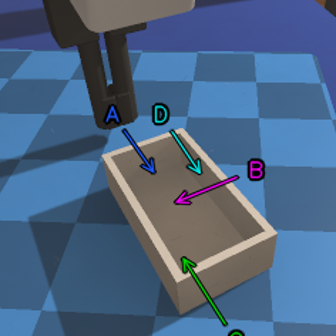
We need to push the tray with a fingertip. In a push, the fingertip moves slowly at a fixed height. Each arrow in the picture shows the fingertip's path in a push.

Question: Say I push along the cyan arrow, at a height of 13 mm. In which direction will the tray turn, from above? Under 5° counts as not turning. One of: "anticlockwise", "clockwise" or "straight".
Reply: clockwise
